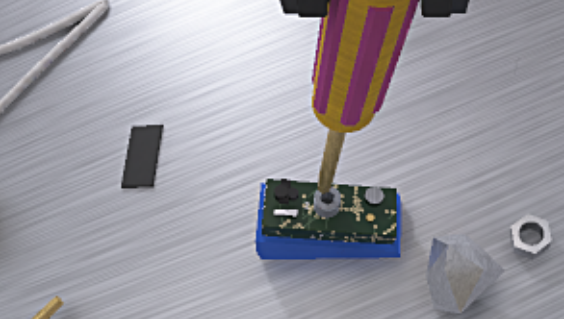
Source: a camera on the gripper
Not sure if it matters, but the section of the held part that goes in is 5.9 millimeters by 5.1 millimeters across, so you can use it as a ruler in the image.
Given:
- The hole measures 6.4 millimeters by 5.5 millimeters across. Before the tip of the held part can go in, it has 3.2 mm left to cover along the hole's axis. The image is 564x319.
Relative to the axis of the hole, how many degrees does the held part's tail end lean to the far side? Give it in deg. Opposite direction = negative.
-5
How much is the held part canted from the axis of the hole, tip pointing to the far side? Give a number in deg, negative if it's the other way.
5
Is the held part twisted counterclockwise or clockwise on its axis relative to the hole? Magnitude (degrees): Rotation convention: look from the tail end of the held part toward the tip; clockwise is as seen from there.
Can't tell exactly from this view: somewhere between 26° clockwise and 8° counterclockwise. I'd look again from closer, or from another side.
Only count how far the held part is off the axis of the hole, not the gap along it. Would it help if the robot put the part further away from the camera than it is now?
No
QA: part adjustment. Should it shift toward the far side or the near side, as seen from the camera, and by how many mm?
Near side, 2.8 mm
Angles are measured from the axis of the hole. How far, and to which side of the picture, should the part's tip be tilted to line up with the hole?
2° to the right
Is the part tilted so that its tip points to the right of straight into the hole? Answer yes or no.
no
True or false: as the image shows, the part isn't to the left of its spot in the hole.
False
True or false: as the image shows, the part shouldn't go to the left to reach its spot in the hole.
True
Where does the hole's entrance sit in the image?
(327, 197)
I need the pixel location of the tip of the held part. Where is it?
(323, 187)
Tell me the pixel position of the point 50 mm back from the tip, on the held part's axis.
(336, 136)
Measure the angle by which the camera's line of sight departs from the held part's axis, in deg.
21°
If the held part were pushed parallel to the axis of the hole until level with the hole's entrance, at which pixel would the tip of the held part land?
(323, 190)
